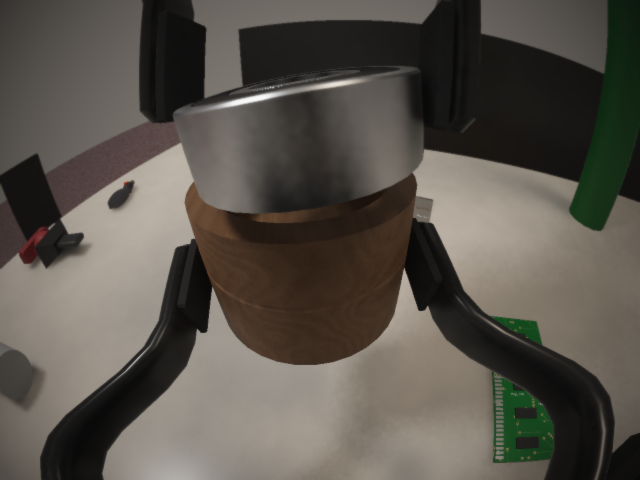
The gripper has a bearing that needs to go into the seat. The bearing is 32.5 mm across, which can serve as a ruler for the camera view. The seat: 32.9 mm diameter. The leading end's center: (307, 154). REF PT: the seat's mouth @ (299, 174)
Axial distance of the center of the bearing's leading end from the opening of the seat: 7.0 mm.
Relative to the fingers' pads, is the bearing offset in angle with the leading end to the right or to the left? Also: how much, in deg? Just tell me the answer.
10° right
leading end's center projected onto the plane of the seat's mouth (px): (310, 197)

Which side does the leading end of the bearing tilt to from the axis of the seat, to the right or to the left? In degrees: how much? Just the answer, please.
6° right

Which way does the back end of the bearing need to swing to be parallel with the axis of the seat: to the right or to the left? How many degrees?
6° right

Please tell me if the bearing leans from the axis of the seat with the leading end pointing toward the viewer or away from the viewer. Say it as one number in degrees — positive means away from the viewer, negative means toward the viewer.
-1

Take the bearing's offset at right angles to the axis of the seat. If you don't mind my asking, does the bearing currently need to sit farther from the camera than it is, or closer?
farther

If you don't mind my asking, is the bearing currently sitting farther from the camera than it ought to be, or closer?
closer
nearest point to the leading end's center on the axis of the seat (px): (296, 137)
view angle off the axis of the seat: 67°
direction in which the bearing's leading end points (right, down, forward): [0.15, 0.82, 0.55]
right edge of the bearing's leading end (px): (415, 139)

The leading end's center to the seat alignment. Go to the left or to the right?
left
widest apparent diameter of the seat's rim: 179 px
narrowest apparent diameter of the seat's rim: 75 px
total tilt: 6°
